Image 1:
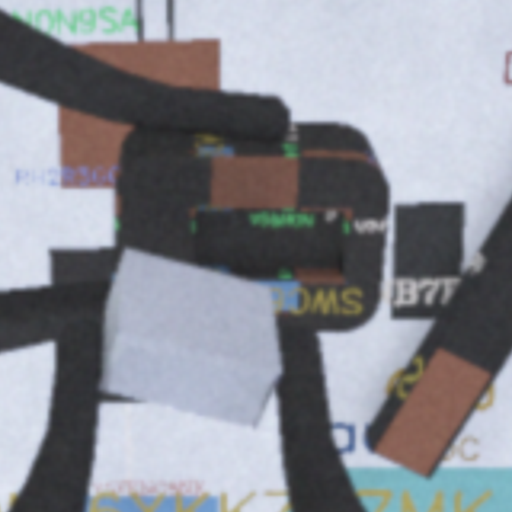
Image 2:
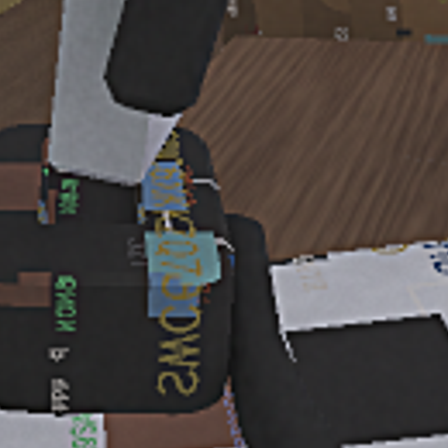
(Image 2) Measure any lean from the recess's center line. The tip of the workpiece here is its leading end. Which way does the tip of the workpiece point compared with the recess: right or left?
Left
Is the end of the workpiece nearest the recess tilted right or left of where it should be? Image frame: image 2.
left
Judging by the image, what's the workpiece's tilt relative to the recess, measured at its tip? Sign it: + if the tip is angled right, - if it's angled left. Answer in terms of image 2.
-5.6°
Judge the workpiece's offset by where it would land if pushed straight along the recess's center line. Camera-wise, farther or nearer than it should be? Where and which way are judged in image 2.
Nearer
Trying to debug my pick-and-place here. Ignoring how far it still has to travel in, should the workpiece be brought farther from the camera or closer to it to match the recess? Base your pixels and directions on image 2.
Farther
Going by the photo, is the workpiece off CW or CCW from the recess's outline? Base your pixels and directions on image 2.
It's off 16.2° CW.
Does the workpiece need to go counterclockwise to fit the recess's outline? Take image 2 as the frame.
Yes
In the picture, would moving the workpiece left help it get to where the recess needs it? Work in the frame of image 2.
Yes
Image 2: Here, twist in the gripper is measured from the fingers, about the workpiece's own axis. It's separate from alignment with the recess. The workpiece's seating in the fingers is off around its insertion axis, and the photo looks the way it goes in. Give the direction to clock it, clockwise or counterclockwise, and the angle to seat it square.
counterclockwise, 16.2°
